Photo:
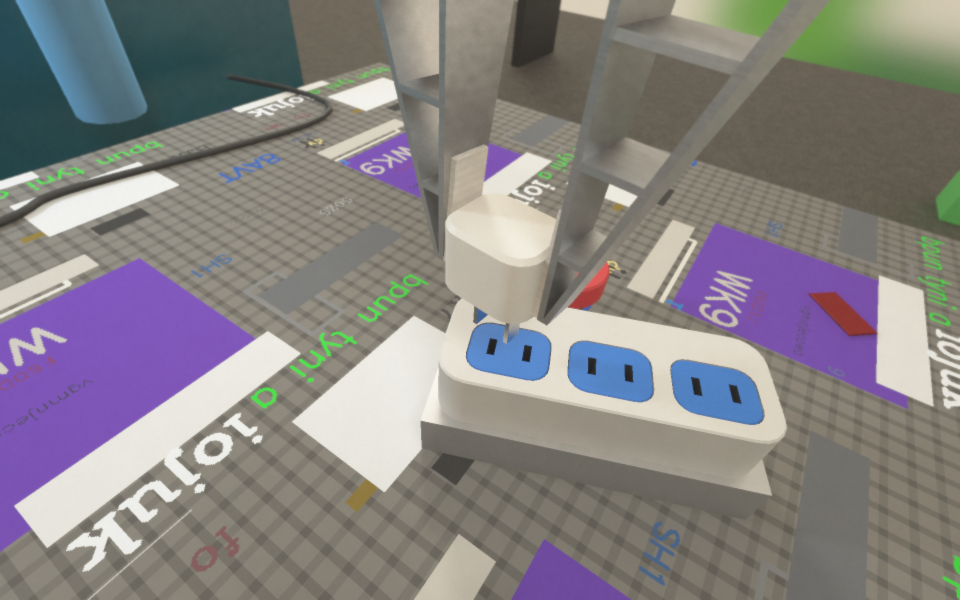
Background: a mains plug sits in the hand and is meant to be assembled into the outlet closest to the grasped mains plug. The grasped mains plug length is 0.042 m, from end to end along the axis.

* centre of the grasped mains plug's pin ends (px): (495, 328)
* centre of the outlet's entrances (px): (509, 349)
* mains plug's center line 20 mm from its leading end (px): (500, 284)
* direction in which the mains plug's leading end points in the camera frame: [-0.05, 0.72, 0.69]
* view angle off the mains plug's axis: 43°
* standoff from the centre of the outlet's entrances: 13.0 mm
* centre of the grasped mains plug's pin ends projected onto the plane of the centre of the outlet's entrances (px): (492, 354)
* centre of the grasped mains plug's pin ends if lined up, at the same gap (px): (513, 324)
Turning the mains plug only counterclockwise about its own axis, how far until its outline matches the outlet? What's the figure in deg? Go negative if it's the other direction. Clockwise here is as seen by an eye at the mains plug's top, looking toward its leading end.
28
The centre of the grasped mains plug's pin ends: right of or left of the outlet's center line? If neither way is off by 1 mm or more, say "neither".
left
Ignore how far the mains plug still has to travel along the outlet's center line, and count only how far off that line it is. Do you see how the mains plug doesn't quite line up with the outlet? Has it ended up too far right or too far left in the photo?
It's ended up too far left.
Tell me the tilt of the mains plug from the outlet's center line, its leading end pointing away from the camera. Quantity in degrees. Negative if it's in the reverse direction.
1
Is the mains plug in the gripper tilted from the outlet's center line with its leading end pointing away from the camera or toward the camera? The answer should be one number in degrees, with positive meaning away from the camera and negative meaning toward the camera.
1
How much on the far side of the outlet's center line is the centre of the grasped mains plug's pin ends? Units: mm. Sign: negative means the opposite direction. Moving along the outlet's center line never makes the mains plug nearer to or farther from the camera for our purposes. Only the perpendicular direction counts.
-3.1
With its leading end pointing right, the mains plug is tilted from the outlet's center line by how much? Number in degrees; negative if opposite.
1
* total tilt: 1°
